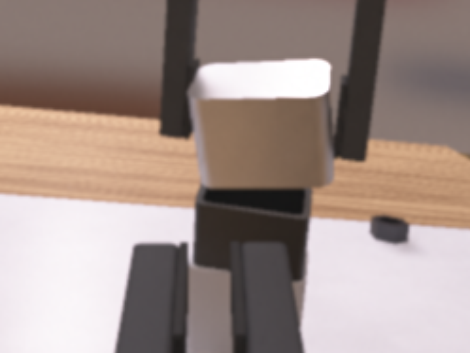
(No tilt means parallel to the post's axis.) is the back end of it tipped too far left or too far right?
left
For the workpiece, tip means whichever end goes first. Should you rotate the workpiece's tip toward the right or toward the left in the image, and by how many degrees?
Toward the left, 9°
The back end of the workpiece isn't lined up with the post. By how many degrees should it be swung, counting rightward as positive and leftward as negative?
+9°
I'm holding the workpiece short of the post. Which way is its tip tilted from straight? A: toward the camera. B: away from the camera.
B
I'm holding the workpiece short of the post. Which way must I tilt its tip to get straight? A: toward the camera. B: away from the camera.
A
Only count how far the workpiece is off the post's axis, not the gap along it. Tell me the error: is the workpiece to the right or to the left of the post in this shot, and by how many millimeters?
To the right, 3.5 millimeters
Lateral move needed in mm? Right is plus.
-3.5 mm
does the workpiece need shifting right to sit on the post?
no
